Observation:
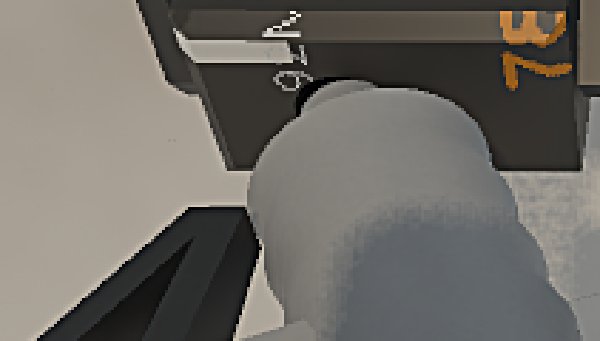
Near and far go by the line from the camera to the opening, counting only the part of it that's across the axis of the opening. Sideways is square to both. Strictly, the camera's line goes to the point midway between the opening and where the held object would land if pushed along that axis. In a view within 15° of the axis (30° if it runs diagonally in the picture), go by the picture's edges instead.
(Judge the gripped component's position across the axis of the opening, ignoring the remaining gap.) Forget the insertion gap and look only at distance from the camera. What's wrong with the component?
Too close to the camera.

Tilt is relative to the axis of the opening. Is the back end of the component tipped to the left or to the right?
right

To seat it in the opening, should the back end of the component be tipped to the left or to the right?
left

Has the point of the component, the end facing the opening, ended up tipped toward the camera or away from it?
Away from it

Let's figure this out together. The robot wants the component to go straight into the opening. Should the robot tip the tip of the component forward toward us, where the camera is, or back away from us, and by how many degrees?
Forward toward us, 12 degrees.

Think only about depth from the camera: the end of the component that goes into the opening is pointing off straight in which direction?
Away from the camera
